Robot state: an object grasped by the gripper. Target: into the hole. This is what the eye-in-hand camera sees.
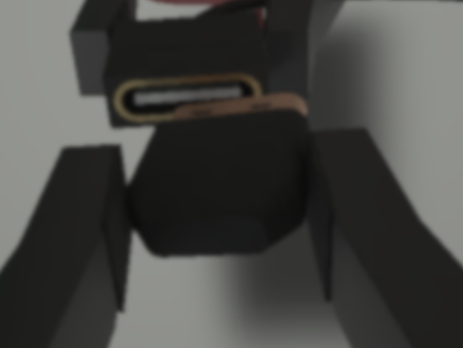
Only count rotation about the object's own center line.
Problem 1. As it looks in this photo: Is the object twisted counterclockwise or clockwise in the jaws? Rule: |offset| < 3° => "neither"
counterclockwise
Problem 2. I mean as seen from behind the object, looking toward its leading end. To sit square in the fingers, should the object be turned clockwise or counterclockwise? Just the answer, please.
clockwise
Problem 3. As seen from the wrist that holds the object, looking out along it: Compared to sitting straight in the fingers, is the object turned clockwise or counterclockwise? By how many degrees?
11.8° counterclockwise
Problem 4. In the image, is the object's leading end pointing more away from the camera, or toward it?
away
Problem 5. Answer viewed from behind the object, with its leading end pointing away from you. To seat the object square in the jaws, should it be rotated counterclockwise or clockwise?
clockwise
